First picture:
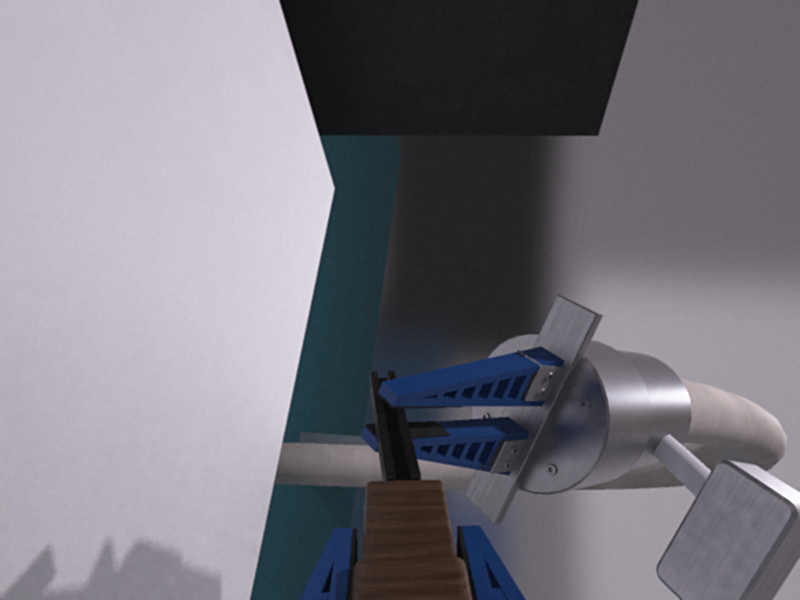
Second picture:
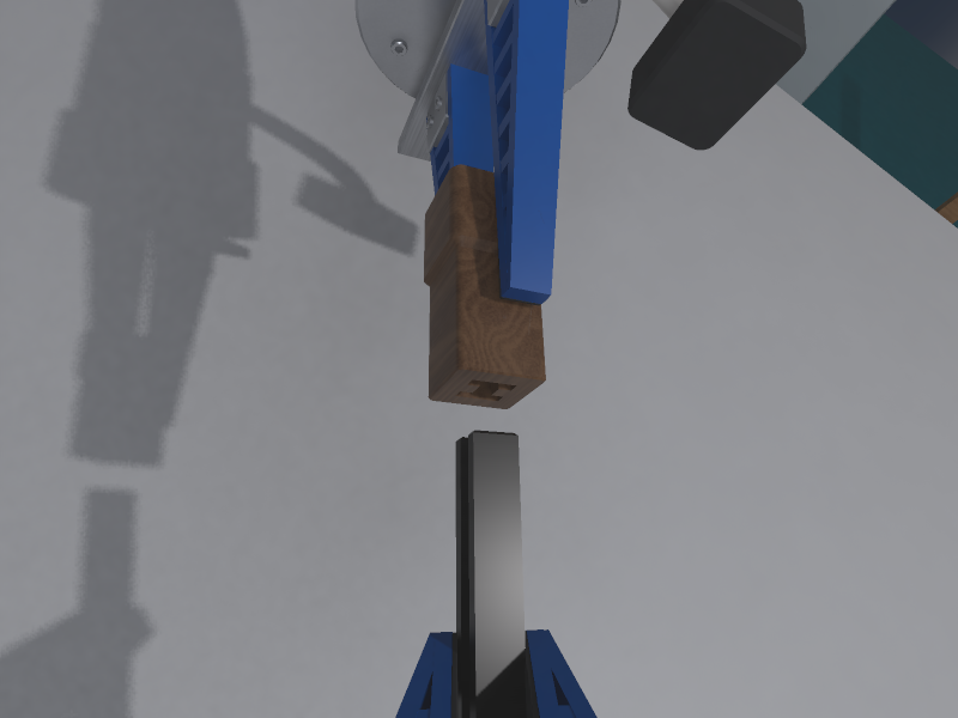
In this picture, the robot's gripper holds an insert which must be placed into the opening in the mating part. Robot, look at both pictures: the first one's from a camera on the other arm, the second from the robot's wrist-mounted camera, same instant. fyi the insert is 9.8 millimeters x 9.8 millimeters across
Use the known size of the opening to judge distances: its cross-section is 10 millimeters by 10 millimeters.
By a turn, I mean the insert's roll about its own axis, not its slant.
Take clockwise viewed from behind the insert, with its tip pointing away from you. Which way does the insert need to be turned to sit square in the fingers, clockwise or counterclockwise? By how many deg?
21° counterclockwise

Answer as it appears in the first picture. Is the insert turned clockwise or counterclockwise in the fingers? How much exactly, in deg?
21° counterclockwise

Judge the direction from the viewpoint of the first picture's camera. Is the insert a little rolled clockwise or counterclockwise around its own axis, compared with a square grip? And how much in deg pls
21° counterclockwise

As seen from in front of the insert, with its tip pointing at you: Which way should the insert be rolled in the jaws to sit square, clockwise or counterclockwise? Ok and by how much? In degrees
21° clockwise
